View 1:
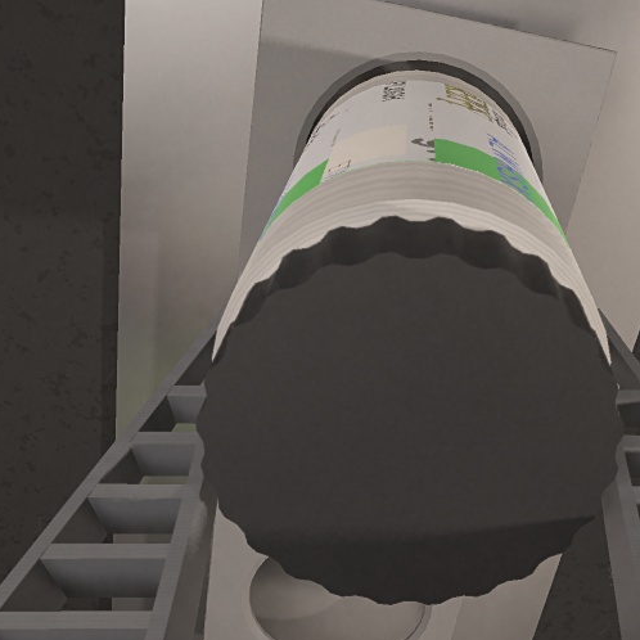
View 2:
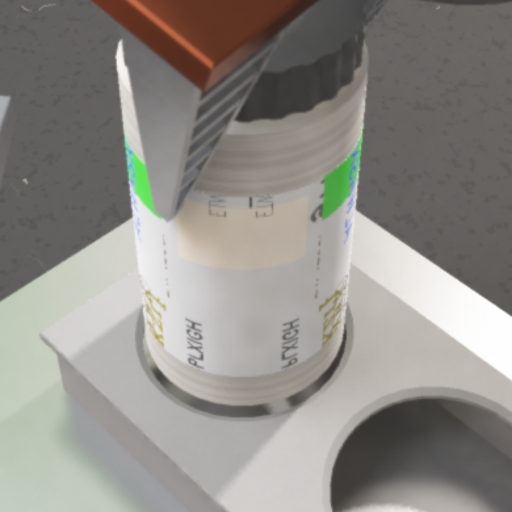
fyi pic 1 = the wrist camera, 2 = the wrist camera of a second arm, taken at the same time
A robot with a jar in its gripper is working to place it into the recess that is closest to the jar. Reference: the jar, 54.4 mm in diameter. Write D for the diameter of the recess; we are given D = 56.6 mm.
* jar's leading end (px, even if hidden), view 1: (416,185)
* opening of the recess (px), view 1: (418,182)
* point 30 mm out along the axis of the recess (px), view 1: (418,224)
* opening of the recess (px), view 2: (245,327)
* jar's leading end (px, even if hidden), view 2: (245,326)
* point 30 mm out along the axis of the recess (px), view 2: (245,254)
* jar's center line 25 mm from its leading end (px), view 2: (245,266)
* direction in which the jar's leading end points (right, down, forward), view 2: [-0.07, 0.75, 0.65]
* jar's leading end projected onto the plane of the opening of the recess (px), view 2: (245,329)
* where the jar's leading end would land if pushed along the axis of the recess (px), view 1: (416,183)
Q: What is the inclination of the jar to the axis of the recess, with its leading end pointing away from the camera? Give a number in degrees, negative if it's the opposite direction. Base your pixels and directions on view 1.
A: 0
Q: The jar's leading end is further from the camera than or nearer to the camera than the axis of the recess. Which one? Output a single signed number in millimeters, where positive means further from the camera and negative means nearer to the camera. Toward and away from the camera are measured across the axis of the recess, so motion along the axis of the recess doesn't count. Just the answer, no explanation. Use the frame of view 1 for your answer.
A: 0
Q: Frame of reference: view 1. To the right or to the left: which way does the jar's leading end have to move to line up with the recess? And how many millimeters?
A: 1 mm right
